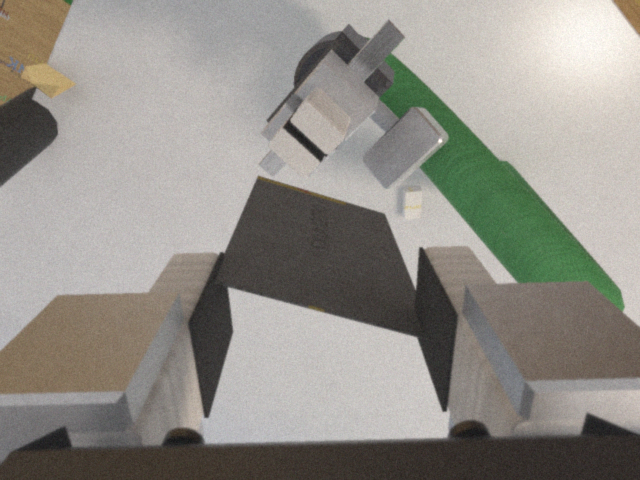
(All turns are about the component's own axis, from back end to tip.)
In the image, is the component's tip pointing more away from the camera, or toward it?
Away
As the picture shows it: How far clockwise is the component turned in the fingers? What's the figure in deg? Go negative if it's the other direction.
+19
